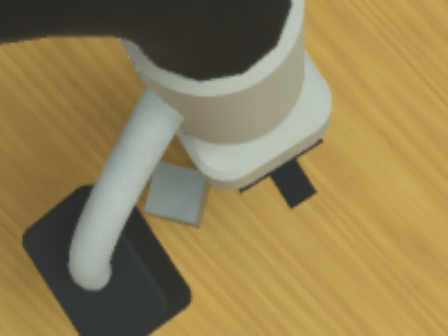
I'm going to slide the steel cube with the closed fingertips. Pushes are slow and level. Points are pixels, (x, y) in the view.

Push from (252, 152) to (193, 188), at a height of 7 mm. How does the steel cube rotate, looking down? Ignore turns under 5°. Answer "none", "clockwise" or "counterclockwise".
none
